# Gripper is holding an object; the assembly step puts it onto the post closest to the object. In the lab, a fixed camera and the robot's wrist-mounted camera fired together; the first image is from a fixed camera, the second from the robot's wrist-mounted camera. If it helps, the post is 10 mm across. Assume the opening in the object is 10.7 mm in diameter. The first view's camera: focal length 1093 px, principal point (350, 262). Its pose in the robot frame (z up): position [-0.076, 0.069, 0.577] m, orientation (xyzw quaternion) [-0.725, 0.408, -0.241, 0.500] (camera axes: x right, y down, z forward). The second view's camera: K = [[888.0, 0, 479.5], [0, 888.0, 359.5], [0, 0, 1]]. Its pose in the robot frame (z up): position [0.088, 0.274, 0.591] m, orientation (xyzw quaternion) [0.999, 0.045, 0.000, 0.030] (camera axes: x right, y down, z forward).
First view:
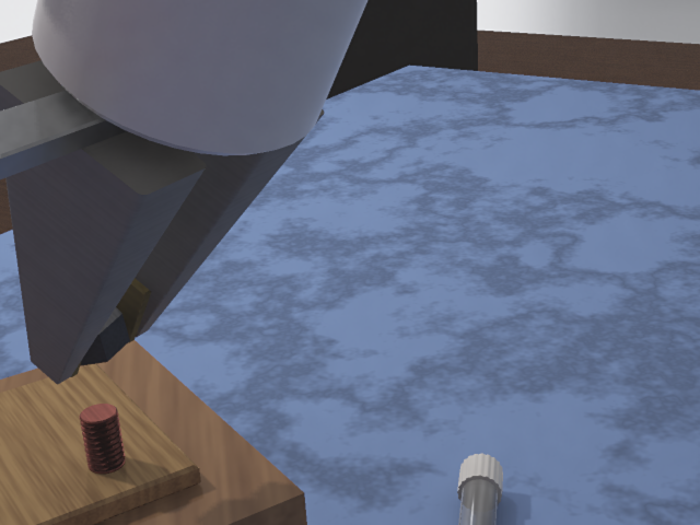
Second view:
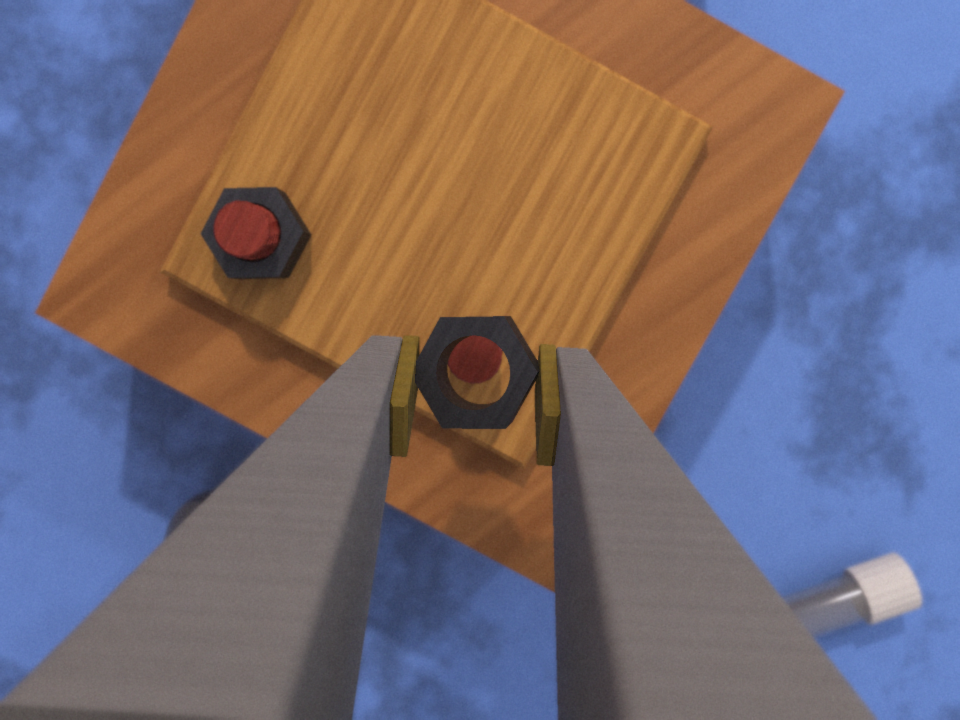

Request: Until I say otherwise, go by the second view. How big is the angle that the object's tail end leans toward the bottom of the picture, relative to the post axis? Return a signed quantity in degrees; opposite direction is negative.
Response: 0
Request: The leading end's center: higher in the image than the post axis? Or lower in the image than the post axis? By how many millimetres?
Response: 1.0 mm lower
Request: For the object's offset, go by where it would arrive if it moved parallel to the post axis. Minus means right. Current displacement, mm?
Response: -1.3 mm
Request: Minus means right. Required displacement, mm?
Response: 1.3 mm
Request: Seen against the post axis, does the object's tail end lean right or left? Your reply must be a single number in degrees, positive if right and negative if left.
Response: -9
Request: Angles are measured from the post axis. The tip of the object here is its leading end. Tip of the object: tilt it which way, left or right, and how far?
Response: 9° to the left
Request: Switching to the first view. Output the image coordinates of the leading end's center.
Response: (94, 347)
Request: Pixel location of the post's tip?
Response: (98, 412)
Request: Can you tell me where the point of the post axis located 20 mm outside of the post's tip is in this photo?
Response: (86, 343)
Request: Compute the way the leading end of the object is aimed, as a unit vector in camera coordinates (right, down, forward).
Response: [0.14, 0.86, 0.50]
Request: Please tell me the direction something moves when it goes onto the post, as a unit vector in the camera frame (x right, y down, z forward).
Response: [0.06, 0.92, 0.38]
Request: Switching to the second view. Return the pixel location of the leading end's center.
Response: (481, 369)
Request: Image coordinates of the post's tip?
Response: (474, 356)
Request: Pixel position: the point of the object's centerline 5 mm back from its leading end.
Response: (476, 371)
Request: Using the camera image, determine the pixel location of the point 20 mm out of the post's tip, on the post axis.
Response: (473, 363)
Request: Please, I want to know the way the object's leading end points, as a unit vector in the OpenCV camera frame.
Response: [0.15, -0.05, 0.99]
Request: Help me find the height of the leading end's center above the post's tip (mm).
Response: 18.4
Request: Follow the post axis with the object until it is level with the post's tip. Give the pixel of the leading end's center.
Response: (481, 361)
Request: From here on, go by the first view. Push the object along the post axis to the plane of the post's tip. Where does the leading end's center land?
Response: (104, 410)
